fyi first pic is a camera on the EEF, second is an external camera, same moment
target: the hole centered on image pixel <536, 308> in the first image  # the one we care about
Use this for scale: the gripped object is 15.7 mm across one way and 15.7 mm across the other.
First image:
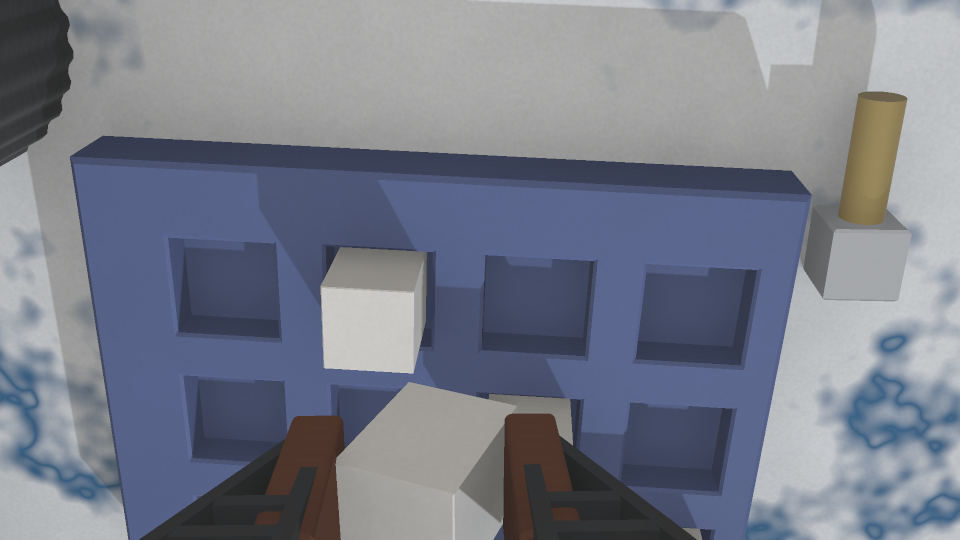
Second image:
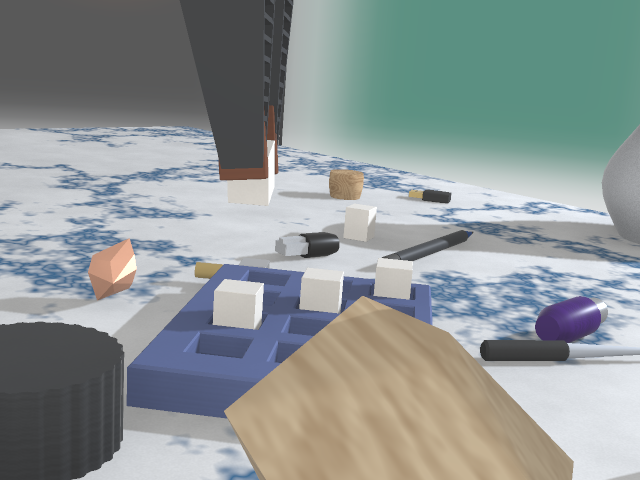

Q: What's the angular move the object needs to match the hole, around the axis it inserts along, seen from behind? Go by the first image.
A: 2 degrees clockwise
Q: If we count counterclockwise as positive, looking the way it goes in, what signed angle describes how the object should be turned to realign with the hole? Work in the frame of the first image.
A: -2°
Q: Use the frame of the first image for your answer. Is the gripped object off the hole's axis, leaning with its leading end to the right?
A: yes
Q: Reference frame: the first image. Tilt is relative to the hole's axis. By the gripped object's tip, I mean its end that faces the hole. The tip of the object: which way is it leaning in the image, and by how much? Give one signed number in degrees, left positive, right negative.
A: -19°
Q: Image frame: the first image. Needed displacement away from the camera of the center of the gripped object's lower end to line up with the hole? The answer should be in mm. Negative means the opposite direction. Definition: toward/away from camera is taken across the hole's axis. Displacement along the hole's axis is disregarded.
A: 1
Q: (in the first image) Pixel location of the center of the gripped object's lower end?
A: [462, 442]
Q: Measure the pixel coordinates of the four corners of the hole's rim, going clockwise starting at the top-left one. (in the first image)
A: [485, 256], [594, 262], [585, 357], [481, 351]
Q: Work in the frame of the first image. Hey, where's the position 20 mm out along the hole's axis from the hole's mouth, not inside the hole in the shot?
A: [536, 363]
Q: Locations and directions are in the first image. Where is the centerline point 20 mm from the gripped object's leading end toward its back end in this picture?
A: [395, 531]
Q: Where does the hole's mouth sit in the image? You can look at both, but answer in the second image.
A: [253, 296]
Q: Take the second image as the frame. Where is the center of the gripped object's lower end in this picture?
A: [251, 194]
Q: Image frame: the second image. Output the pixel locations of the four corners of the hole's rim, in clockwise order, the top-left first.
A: [235, 287], [279, 291], [271, 305], [225, 300]
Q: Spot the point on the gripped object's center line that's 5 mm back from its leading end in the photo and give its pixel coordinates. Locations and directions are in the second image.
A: [251, 183]
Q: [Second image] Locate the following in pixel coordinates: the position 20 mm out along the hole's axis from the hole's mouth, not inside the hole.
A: [255, 249]
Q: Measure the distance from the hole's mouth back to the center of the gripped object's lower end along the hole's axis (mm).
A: 45 mm
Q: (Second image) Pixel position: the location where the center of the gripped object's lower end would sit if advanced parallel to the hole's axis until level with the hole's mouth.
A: [245, 303]
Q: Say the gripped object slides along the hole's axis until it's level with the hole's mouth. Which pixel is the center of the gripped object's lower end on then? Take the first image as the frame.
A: [480, 300]
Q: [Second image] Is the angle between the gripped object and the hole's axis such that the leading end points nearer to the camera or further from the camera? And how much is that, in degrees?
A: further, 19 deg
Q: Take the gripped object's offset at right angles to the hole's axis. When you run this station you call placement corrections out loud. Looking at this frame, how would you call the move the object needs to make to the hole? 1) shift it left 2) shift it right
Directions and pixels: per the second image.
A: 2
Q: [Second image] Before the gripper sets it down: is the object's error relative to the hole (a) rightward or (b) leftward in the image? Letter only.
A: b
